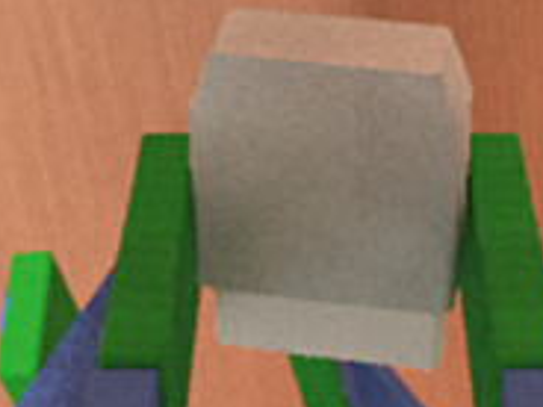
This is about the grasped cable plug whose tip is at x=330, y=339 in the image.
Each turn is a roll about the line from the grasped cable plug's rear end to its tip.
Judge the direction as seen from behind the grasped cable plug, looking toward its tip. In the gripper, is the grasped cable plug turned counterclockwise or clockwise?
Clockwise

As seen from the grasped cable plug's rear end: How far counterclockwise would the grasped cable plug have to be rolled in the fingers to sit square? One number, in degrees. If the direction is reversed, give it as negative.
10

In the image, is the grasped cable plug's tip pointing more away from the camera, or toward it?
Away

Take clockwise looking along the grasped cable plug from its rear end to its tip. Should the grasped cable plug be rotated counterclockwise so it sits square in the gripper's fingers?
Yes

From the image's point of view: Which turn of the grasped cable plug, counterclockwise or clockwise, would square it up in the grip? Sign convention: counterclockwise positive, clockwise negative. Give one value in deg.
10
